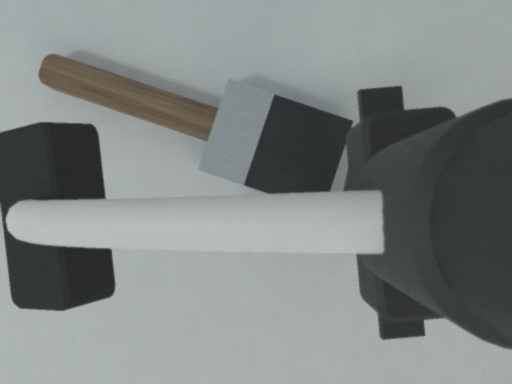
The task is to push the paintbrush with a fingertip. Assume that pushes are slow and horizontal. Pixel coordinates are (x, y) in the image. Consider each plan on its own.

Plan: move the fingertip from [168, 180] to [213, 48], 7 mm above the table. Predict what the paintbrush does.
It slides, and turns clockwise by about 45° (seen from above).

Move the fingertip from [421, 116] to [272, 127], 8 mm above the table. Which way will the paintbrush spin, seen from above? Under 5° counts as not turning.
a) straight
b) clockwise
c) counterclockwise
a

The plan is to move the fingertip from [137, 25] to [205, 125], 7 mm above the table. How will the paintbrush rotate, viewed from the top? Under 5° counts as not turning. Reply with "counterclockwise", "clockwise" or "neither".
counterclockwise

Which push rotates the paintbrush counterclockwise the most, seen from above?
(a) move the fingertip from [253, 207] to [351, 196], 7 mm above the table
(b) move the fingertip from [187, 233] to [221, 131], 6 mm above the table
(a)

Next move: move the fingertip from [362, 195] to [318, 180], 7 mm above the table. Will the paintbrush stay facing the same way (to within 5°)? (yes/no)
yes

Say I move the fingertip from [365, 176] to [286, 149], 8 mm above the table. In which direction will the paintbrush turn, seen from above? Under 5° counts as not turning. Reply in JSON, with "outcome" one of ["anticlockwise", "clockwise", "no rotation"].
{"outcome": "no rotation"}

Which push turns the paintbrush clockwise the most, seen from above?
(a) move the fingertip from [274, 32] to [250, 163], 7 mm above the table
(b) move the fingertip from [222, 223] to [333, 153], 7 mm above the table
(a)
